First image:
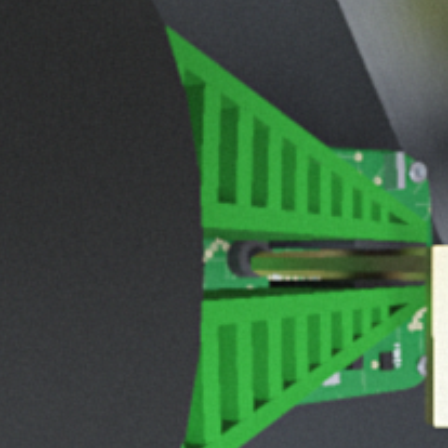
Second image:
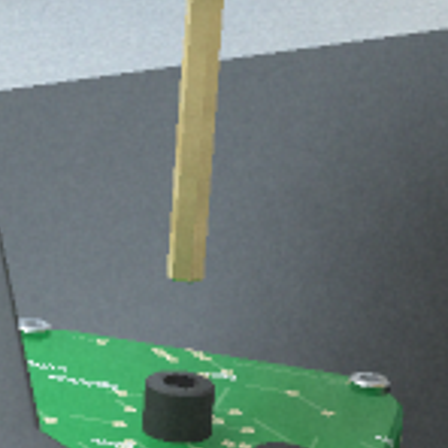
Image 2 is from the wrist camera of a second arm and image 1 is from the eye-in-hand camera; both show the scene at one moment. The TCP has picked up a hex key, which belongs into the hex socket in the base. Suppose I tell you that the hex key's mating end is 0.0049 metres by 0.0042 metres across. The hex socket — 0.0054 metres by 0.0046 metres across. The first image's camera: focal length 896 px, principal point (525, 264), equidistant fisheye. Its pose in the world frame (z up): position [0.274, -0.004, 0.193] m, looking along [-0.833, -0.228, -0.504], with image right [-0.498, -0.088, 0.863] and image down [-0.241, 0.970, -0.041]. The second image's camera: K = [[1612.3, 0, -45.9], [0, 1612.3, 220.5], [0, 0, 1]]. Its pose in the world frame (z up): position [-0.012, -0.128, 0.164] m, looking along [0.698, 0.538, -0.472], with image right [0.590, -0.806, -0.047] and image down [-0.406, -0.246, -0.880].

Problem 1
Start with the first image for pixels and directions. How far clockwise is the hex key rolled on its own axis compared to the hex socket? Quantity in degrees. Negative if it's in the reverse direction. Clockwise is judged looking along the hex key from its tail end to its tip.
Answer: +2
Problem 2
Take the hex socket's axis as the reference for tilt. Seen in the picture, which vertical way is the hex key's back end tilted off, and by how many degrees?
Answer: Down, 2°
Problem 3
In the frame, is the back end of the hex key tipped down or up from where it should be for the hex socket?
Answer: down
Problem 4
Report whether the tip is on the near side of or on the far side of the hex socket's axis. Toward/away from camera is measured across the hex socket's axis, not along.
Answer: near side
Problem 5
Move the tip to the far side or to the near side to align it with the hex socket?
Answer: far side
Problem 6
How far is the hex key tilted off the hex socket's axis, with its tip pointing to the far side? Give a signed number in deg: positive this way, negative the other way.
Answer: +5
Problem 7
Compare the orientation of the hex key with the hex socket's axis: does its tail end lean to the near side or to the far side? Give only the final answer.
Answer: near side
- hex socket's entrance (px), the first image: (257, 257)
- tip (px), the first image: (260, 264)
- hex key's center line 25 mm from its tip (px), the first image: (313, 264)
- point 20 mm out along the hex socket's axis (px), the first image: (302, 253)
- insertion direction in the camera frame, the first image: [-0.71, 0.03, 0.71]
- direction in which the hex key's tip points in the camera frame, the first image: [-0.64, 0.00, 0.76]
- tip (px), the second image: (185, 279)
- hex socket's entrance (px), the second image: (180, 381)
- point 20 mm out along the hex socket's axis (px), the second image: (193, 232)
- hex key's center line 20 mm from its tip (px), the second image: (195, 128)
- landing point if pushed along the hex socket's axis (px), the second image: (177, 365)
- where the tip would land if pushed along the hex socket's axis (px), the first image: (234, 265)
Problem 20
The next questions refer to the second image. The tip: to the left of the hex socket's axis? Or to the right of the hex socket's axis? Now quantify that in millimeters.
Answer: 0.5 mm left
